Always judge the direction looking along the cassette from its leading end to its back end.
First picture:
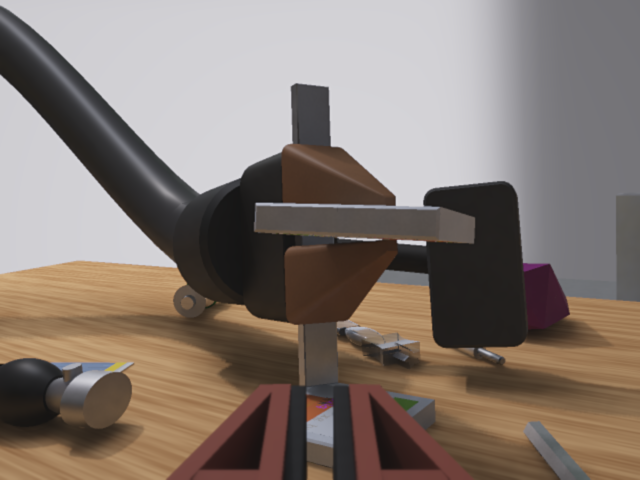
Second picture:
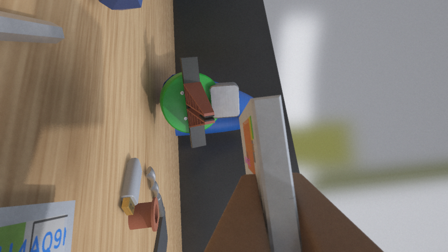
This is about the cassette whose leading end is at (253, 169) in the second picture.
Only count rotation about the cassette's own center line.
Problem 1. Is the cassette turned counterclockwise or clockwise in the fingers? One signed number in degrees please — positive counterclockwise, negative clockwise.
-5
